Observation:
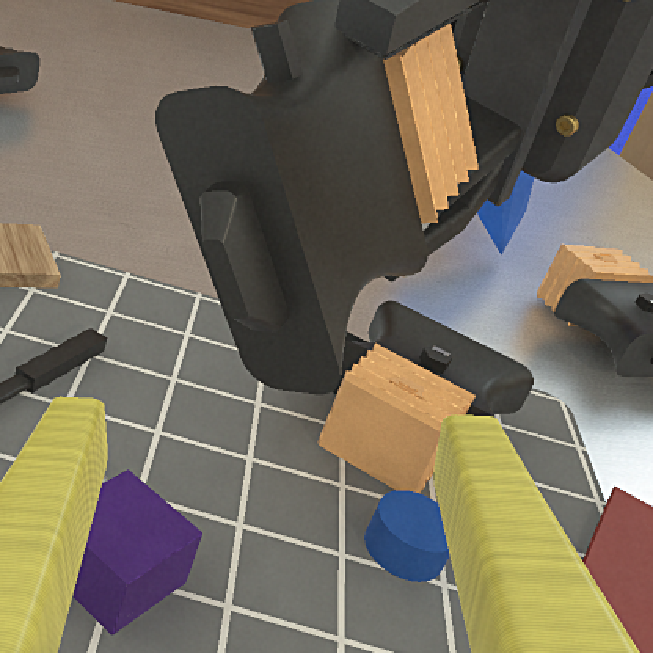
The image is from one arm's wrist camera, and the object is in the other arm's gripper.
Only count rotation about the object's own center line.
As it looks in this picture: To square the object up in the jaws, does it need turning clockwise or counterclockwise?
clockwise
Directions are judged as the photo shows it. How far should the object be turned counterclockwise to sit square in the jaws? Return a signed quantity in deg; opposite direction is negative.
-29
